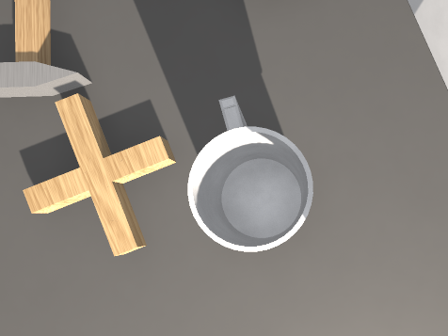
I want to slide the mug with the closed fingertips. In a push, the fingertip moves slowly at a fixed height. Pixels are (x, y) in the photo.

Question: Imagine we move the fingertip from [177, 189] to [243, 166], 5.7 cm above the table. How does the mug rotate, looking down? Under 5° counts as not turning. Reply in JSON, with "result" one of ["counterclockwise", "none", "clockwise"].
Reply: {"result": "clockwise"}

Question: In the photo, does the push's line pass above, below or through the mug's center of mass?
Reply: Above it

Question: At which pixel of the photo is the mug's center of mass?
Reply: [256, 188]
